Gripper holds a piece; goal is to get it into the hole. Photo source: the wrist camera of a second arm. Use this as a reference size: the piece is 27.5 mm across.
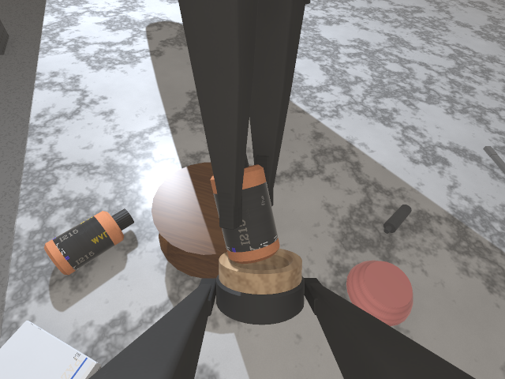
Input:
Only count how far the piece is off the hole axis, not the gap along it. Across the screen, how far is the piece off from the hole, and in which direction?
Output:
2.9 mm to the left
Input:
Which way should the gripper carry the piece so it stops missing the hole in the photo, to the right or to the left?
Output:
It should carry it to the right.
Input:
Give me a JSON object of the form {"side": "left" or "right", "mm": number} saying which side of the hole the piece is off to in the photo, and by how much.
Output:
{"side": "left", "mm": 2.9}
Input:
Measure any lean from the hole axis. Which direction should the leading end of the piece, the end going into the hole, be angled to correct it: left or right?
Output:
left
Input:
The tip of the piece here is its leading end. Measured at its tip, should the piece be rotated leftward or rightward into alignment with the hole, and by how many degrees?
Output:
Leftward, 13°
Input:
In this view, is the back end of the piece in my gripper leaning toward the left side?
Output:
Yes
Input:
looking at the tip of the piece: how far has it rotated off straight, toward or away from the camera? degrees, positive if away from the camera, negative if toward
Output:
+2°
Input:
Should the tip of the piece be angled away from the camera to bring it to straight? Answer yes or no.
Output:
no
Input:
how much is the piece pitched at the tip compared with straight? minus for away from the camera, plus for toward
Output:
-2°
